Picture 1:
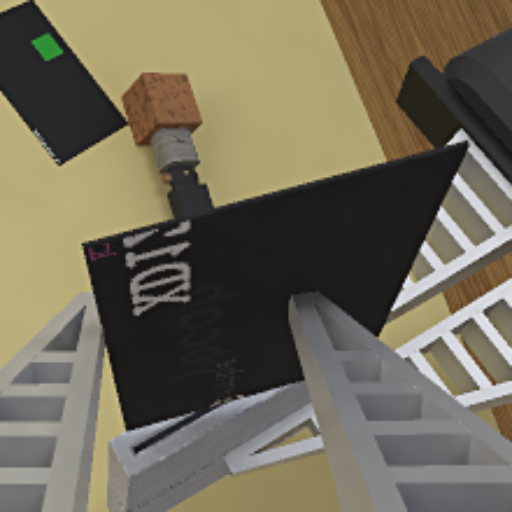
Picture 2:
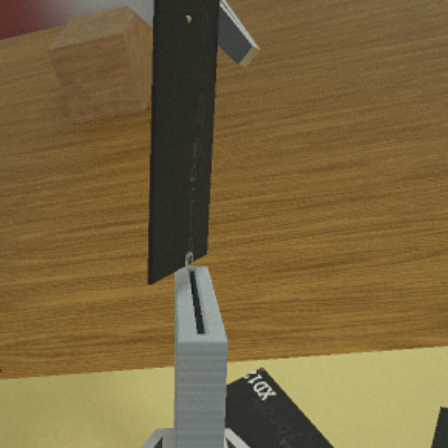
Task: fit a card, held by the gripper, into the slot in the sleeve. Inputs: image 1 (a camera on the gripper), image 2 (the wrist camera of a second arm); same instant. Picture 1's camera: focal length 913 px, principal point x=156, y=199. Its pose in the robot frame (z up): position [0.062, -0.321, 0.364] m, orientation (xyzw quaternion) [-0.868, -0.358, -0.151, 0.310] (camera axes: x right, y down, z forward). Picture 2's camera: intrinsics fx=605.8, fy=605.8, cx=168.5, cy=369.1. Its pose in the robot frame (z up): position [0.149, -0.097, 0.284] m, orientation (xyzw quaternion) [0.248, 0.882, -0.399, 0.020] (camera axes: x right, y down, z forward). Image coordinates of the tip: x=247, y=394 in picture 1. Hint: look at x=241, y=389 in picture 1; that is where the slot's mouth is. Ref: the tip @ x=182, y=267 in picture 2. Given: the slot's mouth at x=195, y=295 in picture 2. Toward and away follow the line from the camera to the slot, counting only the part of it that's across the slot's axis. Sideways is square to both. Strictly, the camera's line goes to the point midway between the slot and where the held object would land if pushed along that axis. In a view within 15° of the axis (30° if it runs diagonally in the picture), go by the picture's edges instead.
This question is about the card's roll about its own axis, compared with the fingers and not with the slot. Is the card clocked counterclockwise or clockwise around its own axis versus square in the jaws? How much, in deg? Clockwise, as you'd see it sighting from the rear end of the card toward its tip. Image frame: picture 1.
16° counterclockwise

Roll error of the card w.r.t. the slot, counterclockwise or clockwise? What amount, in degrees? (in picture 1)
14° clockwise

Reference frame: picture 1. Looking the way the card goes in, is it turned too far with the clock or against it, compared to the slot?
With it

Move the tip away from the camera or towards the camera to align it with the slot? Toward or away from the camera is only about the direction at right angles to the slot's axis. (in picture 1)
away

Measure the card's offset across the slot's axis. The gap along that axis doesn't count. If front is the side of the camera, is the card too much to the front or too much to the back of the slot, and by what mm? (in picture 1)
Too much to the front, 3 mm.

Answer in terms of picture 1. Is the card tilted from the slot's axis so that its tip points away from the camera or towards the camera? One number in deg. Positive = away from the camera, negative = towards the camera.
+3

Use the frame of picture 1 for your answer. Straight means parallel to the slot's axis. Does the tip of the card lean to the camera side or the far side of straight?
It leans to the far side, by 3°.

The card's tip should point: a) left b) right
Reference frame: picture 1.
a

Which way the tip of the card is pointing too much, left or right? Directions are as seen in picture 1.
It points too much to the right.
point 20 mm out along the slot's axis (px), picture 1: x=254, y=356
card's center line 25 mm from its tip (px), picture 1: x=254, y=354
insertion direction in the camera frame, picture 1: [-0.05, 0.51, 0.86]
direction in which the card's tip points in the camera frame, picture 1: [0.04, 0.50, 0.87]
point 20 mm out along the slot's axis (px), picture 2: x=197, y=205
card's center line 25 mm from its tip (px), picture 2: x=187, y=150
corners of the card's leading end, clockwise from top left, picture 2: x=149, y=283, x=202, y=255, x=206, y=255, x=154, y=284
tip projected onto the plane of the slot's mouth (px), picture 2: x=182, y=293
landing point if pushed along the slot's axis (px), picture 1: x=243, y=404
